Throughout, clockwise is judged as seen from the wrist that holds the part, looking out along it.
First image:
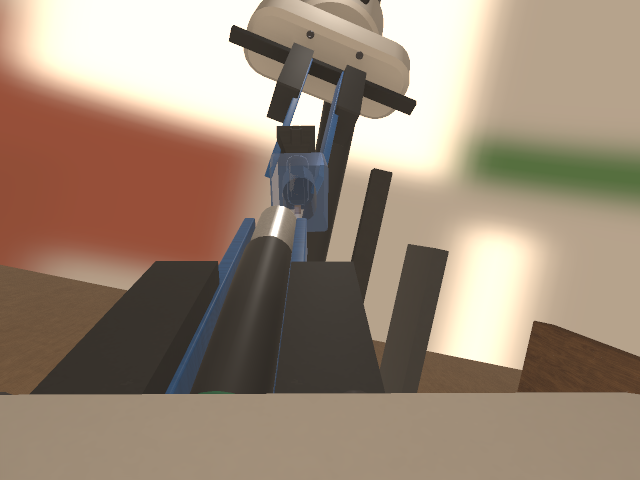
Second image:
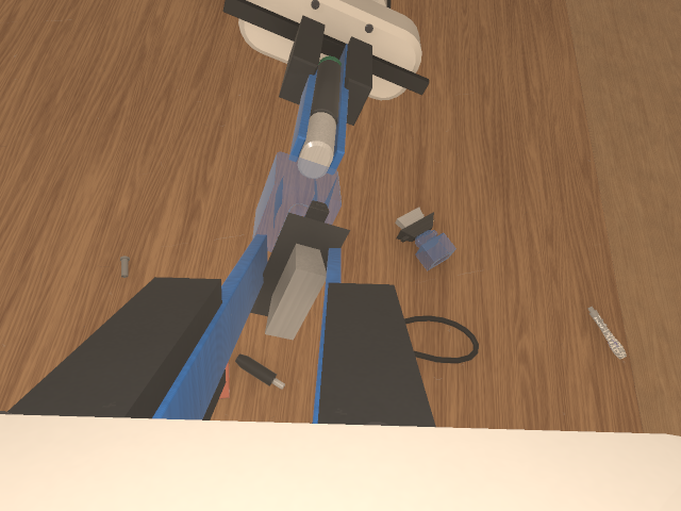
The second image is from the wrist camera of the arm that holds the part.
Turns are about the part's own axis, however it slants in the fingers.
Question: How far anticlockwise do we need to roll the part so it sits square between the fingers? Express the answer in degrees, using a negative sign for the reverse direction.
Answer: 21

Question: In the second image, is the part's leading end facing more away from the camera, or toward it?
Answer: Away

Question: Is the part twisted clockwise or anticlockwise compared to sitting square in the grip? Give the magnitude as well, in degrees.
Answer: Clockwise, 21°
